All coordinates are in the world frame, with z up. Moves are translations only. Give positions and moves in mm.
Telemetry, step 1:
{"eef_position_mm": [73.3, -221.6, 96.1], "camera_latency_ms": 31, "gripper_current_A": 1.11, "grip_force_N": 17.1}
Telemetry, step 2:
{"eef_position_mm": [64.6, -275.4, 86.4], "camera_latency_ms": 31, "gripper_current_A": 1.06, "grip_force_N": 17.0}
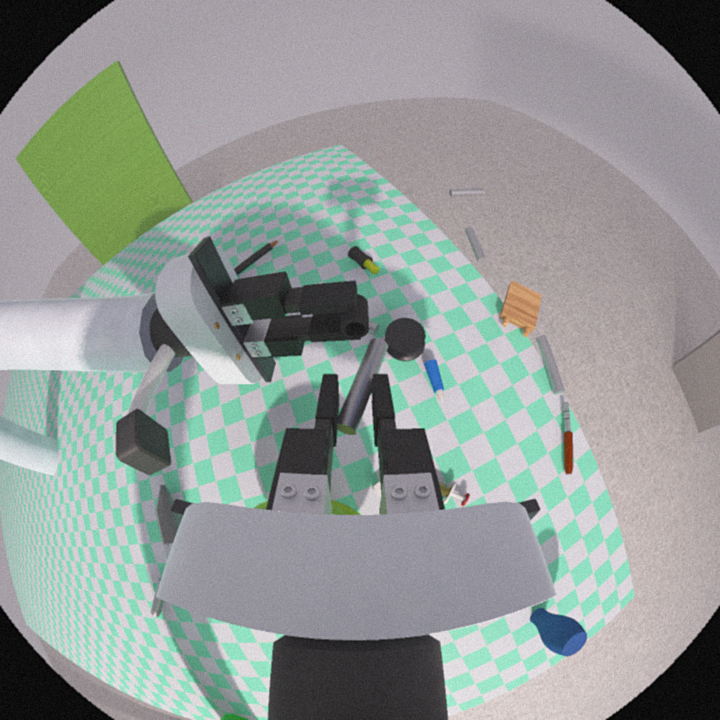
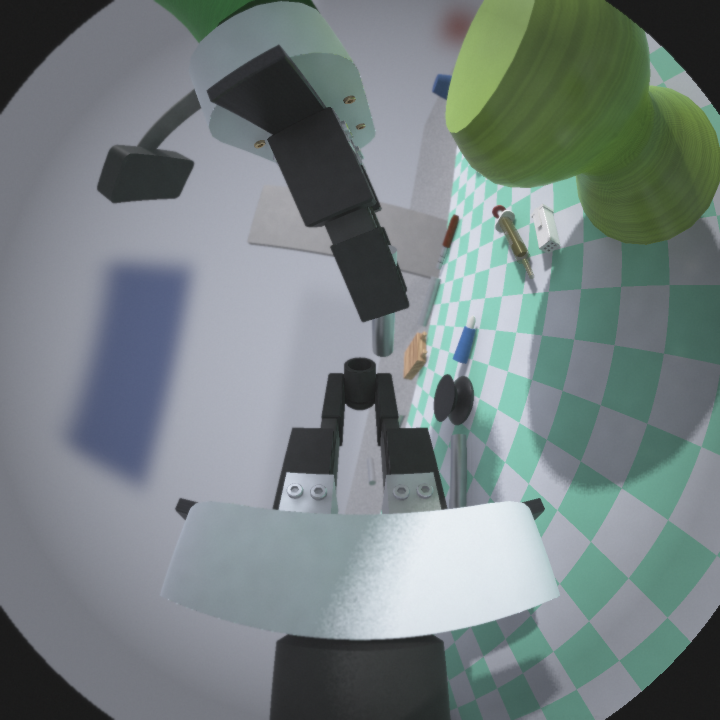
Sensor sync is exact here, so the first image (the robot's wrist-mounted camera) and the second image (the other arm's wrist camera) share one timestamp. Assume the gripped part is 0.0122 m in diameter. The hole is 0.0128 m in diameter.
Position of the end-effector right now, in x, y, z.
[64.6, -275.4, 86.4]
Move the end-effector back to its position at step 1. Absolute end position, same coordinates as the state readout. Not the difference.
[73.3, -221.6, 96.1]
